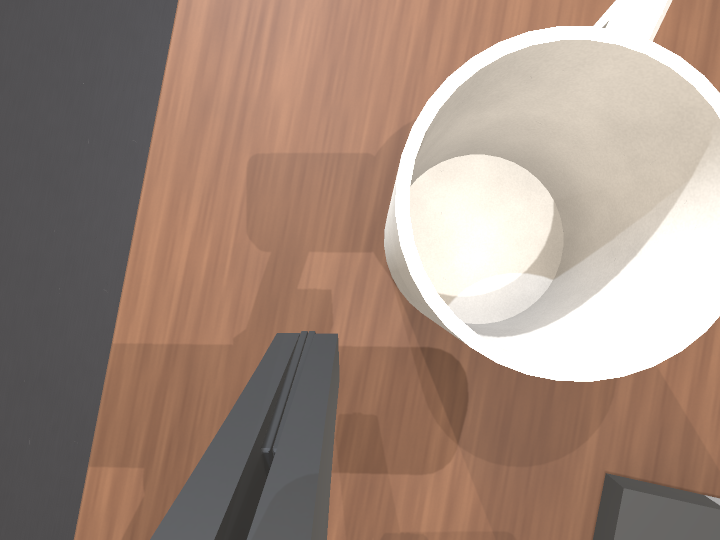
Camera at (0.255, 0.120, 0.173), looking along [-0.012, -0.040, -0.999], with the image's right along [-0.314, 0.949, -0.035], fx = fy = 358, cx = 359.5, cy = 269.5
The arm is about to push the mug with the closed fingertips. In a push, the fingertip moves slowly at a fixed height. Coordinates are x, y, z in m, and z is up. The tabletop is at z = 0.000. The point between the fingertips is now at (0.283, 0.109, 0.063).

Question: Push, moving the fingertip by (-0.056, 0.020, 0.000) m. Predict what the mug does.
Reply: It slides, and turns clockwise by about 20° (seen from above).

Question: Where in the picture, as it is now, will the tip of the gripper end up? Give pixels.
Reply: (429, 199)

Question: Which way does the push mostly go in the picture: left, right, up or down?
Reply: up

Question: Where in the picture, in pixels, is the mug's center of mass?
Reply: (507, 216)

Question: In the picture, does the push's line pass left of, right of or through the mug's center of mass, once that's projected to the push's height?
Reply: Left of it

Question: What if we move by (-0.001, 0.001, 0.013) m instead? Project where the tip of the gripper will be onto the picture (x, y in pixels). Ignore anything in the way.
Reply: (307, 360)

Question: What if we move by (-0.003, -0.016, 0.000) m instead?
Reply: (263, 325)

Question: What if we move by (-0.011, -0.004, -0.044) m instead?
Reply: (327, 304)
